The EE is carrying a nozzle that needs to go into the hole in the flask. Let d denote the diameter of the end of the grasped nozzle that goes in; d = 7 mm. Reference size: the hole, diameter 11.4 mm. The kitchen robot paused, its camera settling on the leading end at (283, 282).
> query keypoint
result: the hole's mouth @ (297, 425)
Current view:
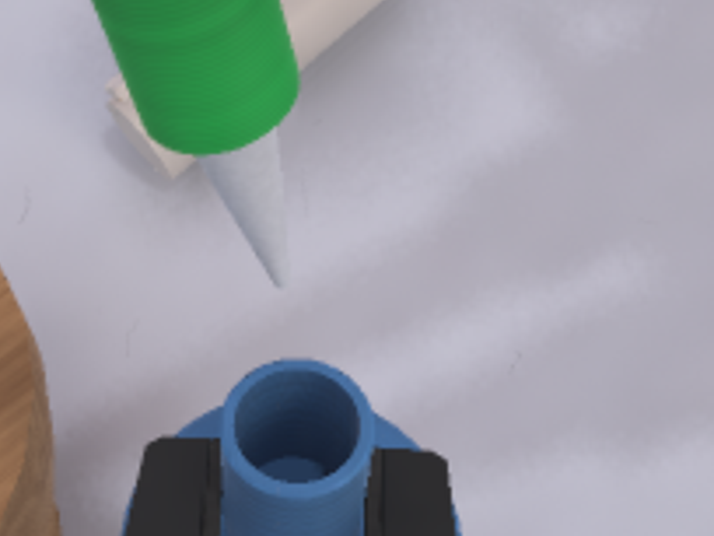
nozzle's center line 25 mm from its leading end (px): (201, 41)
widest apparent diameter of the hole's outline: 127 px
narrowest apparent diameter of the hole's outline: 113 px
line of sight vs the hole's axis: 25.9°
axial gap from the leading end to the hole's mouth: 19 mm
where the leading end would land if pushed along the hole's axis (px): (280, 392)
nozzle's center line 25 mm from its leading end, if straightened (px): (287, 71)
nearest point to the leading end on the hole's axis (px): (302, 318)

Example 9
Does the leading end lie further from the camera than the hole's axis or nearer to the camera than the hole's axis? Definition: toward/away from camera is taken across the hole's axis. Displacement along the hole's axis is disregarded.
further

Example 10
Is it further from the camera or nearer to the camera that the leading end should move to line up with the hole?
nearer

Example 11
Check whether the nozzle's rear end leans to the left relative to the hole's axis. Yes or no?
yes

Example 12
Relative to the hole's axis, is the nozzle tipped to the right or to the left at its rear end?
left

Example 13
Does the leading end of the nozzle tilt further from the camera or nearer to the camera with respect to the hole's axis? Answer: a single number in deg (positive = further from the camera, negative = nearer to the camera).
-7.0
